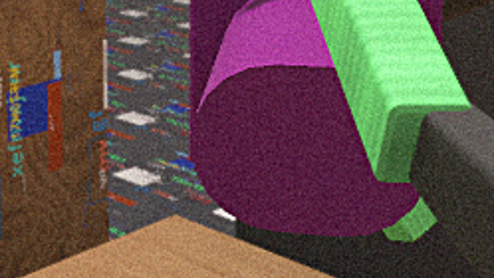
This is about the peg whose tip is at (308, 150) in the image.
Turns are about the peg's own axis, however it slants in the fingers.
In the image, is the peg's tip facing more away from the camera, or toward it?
toward

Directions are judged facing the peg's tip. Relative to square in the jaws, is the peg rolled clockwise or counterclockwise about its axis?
clockwise

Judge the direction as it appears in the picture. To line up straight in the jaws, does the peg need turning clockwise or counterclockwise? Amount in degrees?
counterclockwise, 30 degrees
